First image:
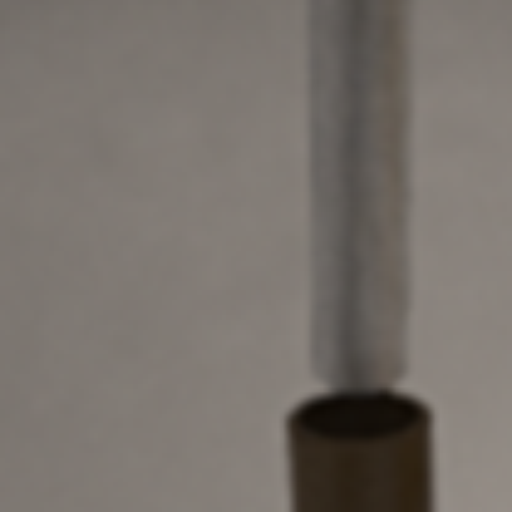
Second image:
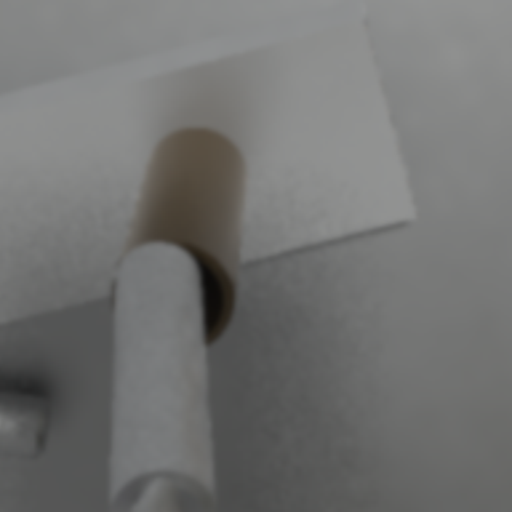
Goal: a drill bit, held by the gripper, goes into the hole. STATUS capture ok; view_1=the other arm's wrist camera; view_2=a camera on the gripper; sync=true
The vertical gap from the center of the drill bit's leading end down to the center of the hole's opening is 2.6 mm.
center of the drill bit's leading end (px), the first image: (359, 375)
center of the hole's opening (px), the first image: (359, 415)
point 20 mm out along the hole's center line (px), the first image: (351, 238)
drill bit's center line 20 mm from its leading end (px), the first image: (360, 209)
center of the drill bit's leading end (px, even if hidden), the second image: (157, 276)
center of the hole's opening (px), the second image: (173, 300)
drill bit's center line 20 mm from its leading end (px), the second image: (159, 357)
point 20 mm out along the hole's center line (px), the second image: (160, 366)
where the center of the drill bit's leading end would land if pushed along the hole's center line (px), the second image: (159, 268)
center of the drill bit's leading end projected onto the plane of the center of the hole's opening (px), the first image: (360, 397)

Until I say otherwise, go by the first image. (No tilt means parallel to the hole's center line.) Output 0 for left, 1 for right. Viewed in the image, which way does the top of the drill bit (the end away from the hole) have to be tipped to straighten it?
0

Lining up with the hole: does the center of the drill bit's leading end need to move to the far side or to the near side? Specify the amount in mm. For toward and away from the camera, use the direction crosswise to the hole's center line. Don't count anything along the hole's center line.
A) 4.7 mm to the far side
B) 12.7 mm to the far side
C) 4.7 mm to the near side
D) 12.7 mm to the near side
C

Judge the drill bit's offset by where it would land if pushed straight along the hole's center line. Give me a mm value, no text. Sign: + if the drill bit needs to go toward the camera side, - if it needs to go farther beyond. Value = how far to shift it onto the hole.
4.7

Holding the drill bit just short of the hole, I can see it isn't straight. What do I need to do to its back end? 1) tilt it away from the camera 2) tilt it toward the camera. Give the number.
1

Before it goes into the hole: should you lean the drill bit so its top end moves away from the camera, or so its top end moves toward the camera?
away
